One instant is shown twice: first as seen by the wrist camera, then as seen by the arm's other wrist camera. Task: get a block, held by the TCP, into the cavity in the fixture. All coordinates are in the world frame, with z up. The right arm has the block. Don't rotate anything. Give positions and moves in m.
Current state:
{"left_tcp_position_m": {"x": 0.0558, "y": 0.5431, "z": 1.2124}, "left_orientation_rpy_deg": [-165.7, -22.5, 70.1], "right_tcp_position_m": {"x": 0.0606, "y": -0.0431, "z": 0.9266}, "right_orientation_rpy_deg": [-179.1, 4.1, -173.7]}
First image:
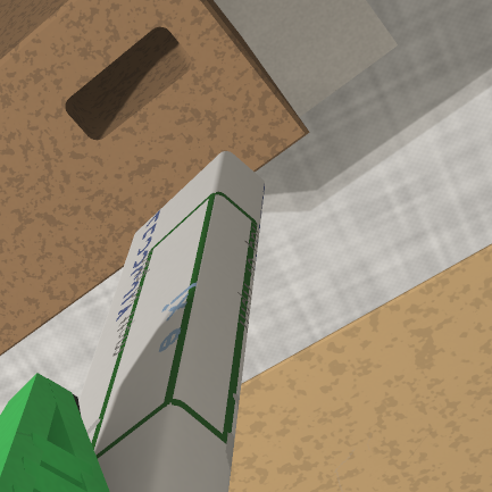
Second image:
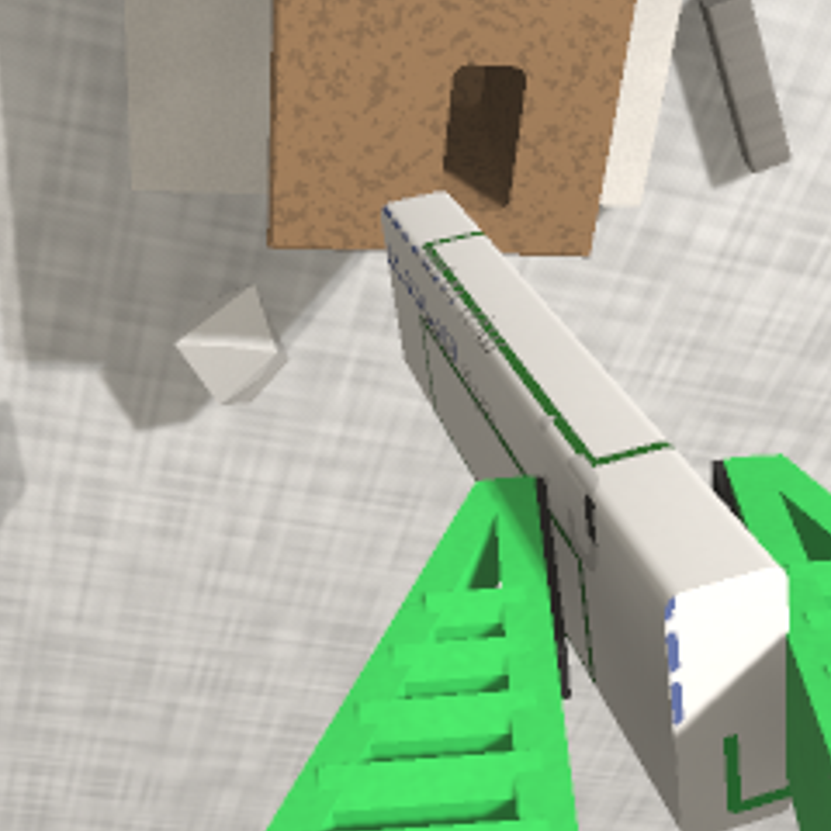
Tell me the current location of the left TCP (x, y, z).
{"x": 0.0558, "y": 0.5431, "z": 1.2124}
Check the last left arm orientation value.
[-165.7, -22.5, 70.1]
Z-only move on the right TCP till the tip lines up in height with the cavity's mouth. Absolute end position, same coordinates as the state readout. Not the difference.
{"x": 0.0606, "y": -0.0431, "z": 0.8949}
